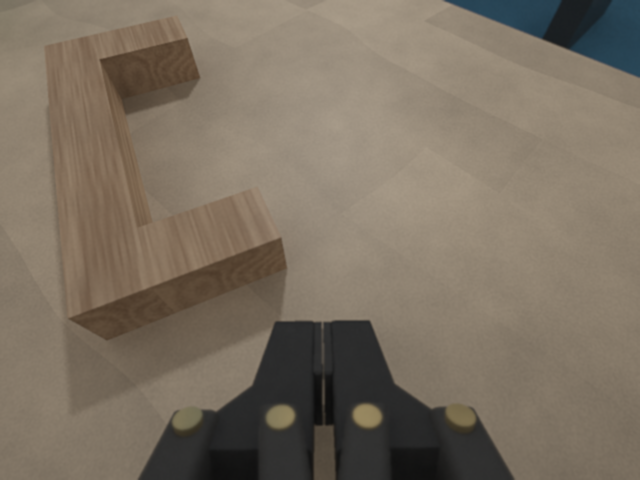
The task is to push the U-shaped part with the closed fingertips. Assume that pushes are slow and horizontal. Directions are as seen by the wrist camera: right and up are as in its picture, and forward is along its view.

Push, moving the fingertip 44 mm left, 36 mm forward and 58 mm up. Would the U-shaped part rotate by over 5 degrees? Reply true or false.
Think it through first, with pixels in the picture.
The push goes from [322, 345] to [197, 152].
In the picture, it goes mostly up.
The center of mass is at [127, 149]. Projected to the push's height, it's at [120, 138].
The push's line passes right of the center of mass.
Pushing up, right of the center of mass, turns it counterclockwise.
Answer: true

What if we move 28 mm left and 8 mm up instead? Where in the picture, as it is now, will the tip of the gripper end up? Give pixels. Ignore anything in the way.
[213, 314]
